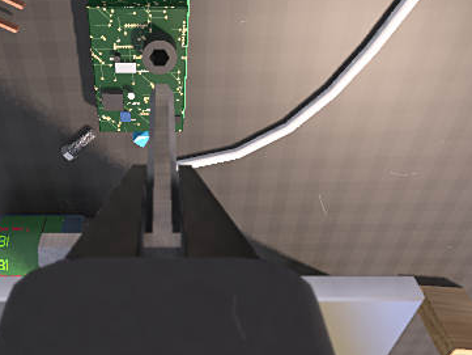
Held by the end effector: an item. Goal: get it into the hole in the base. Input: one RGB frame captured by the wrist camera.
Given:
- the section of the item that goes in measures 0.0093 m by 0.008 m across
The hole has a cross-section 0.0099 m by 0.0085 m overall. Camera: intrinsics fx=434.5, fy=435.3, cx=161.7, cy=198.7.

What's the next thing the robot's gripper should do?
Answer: Move the item 1.1 mm to the left and 3.8 mm further from the camera. Then slide it straight in.
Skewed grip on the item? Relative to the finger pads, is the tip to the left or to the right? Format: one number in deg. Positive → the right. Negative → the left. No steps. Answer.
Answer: 0
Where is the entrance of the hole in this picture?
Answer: x=159, y=57
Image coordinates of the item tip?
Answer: x=161, y=92
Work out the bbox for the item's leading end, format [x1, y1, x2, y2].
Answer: [152, 84, 171, 100]
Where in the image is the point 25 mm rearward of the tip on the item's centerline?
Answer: x=161, y=125
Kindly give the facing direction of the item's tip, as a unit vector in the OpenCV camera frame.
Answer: [0.00, -0.65, 0.76]
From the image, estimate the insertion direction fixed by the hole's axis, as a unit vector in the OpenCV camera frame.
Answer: [0.00, -0.66, 0.75]
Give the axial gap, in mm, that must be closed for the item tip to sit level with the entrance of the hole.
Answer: 42.7 mm
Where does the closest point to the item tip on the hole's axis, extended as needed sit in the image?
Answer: x=158, y=101
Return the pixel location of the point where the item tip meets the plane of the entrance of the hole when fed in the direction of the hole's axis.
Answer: x=161, y=50
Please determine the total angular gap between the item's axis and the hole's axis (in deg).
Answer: 1
